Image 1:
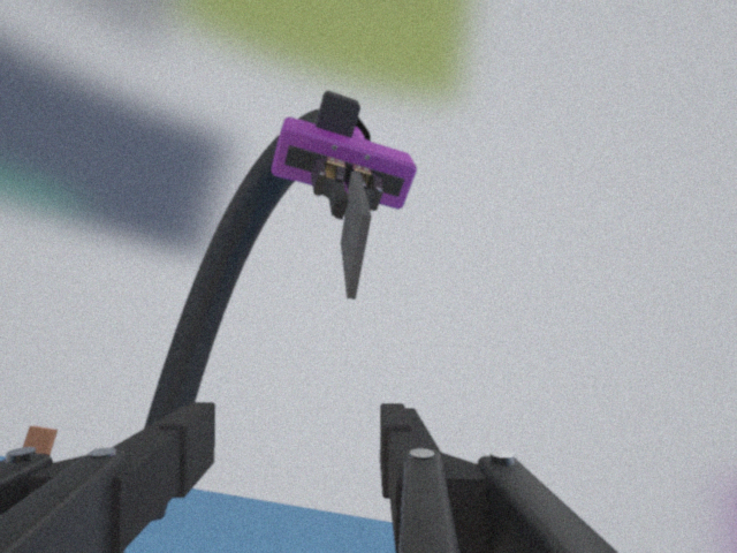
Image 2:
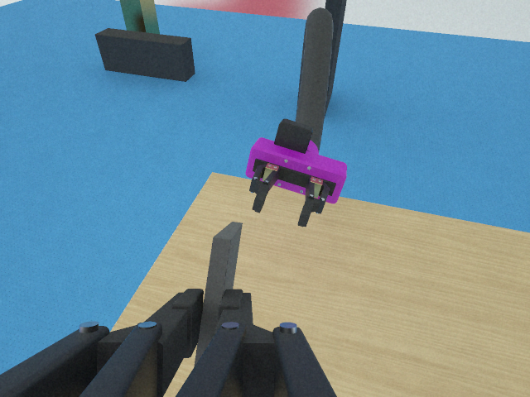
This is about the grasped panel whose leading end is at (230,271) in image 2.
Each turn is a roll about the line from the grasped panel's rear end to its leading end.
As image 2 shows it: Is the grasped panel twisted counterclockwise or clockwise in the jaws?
Clockwise
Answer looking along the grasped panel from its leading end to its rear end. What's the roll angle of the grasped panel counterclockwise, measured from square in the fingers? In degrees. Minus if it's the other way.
8
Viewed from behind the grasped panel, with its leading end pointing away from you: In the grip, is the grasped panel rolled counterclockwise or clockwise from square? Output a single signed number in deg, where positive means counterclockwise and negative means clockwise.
-8
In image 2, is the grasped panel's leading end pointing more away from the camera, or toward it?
Away
